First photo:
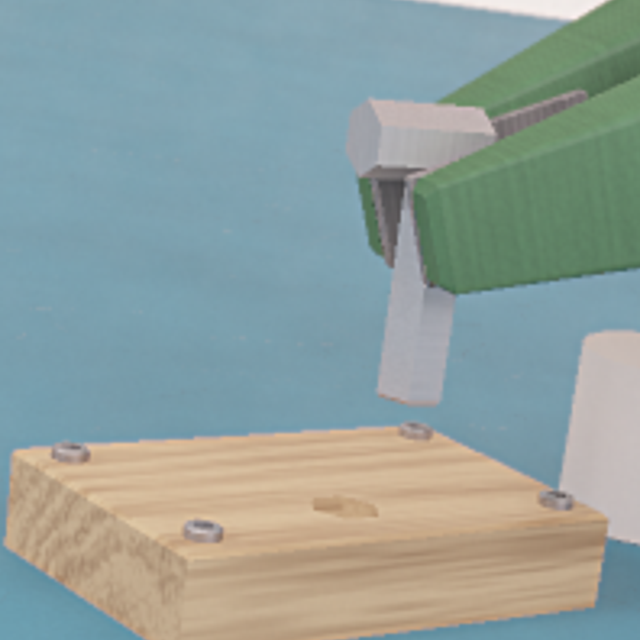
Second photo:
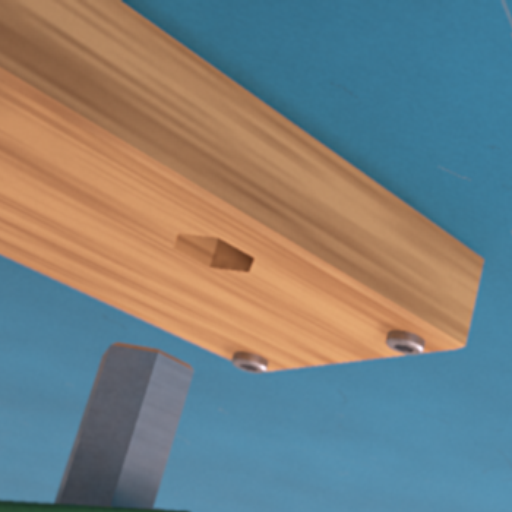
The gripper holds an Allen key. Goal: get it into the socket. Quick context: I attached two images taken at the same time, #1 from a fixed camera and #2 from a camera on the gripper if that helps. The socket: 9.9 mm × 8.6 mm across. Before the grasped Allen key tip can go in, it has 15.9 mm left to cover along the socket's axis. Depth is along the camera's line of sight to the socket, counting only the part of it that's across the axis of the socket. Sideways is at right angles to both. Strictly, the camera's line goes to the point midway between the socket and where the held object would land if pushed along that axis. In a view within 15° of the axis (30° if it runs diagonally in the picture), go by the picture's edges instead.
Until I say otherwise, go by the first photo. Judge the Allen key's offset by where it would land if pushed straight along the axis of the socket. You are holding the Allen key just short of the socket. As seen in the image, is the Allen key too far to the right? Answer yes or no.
Yes
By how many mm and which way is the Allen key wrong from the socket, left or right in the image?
6.3 mm right
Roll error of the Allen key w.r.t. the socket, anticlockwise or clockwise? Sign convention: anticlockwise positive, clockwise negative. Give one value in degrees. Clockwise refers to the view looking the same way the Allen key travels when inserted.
-8
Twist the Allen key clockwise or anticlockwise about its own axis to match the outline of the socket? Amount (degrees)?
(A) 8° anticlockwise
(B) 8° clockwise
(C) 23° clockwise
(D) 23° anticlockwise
A
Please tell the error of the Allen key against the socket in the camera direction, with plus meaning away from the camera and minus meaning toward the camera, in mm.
+0.7 mm
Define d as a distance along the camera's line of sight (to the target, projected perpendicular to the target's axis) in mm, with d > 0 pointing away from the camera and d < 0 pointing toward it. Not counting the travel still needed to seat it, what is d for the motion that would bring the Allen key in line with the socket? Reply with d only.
-0.7
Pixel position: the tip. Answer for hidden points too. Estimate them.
(408, 397)
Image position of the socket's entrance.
(344, 507)
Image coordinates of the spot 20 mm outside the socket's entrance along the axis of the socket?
(363, 360)
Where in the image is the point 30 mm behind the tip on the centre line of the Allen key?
(441, 166)
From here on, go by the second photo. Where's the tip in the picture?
(150, 358)
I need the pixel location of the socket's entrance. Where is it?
(214, 253)
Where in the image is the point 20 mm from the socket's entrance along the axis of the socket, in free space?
(164, 413)
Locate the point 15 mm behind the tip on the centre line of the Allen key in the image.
(107, 492)
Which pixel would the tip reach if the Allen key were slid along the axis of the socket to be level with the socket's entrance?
(191, 226)
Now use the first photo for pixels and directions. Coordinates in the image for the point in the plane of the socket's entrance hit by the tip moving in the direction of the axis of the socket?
(392, 512)
